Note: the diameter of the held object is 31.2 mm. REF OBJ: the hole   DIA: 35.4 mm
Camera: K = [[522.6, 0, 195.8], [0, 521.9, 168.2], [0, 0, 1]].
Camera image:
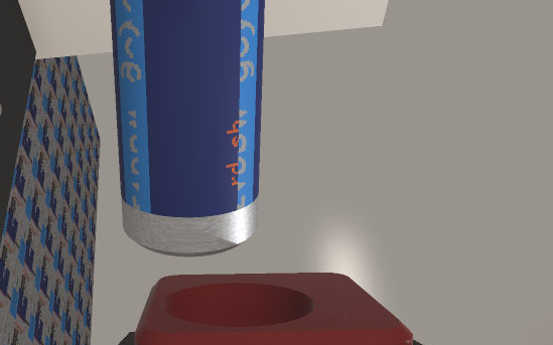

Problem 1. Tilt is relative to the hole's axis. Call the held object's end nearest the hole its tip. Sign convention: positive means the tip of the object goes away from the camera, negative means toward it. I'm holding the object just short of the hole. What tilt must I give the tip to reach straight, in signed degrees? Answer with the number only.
-17
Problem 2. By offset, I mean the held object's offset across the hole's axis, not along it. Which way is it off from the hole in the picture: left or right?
Left
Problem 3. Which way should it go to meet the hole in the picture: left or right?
Right
